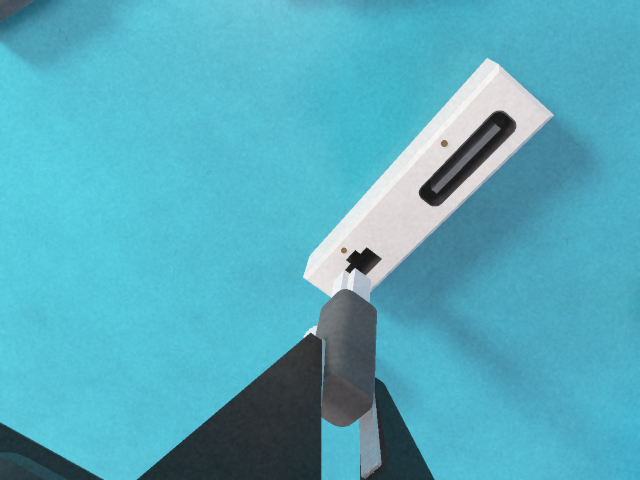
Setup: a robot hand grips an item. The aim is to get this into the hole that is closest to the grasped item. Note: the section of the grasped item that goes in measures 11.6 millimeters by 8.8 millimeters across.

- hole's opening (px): [363, 264]
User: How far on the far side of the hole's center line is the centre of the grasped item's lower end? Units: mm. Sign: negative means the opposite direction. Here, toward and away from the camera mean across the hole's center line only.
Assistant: 4.0
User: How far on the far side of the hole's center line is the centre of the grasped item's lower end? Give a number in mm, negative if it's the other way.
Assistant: 4.0
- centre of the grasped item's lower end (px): [351, 284]
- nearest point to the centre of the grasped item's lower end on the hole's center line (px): [362, 275]
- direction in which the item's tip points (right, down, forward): [0.13, -0.46, 0.88]
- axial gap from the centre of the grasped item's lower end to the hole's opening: 7.2 mm
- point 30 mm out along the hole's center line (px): [358, 317]
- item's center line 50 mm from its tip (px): [337, 400]
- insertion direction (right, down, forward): [0.13, -0.45, 0.88]
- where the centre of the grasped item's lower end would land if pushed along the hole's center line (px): [353, 273]
